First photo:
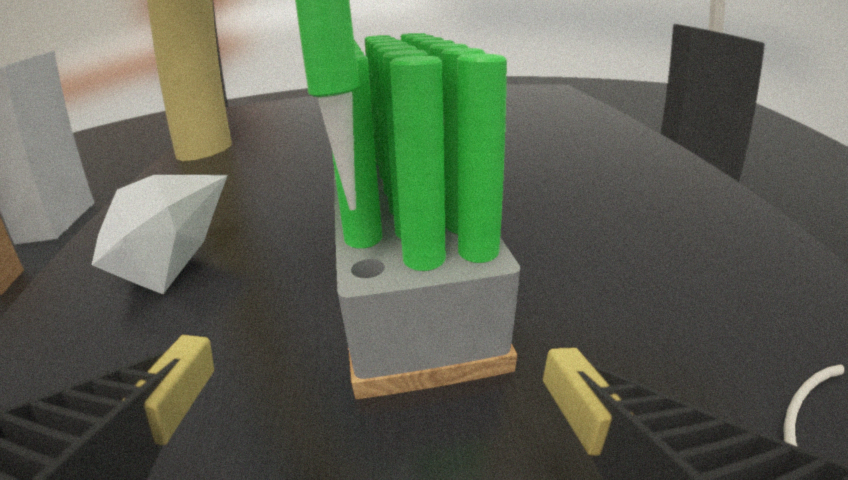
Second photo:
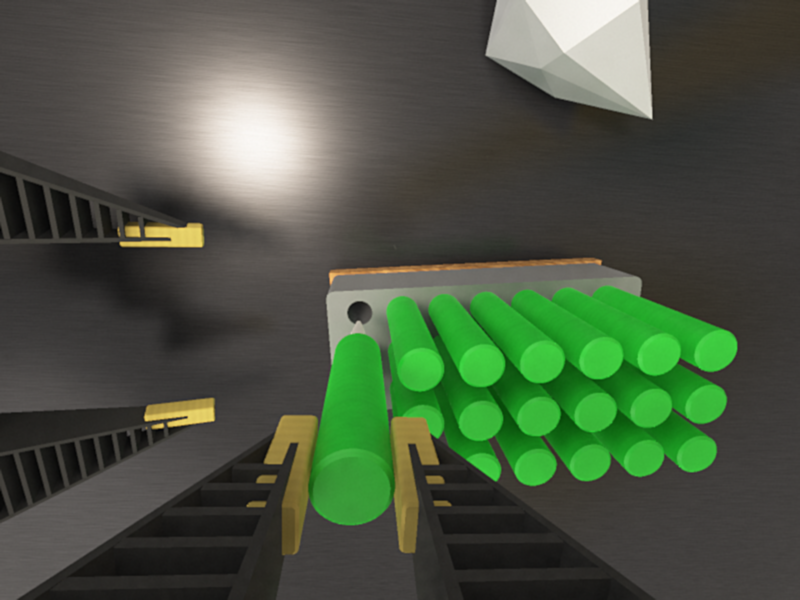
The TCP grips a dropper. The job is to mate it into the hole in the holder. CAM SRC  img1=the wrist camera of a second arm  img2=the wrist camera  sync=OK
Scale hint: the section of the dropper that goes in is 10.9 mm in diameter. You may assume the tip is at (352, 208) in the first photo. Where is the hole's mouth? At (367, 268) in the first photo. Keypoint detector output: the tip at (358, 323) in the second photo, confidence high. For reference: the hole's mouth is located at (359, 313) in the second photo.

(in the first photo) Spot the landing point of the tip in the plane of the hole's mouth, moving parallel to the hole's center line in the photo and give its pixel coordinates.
(360, 269)
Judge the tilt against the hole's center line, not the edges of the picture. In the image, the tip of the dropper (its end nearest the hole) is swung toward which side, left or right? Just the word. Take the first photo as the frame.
right
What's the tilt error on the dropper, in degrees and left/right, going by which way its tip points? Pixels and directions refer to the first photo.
2° right
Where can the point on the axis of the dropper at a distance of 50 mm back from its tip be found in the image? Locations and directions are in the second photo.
(357, 364)
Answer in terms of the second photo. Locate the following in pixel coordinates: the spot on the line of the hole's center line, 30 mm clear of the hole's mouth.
(359, 332)
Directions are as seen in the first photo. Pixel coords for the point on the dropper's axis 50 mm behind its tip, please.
(330, 60)
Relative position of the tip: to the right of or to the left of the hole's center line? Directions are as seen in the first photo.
Left
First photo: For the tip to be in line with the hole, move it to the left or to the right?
Right
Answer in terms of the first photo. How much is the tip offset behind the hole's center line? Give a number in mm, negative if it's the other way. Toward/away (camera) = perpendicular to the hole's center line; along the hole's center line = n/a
-0.1
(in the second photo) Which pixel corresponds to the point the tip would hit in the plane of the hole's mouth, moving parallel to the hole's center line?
(359, 308)
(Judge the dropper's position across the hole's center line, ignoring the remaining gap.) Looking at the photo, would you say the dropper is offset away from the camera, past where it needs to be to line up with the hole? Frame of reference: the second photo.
No
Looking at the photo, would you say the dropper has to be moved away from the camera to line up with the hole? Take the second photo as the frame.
Yes
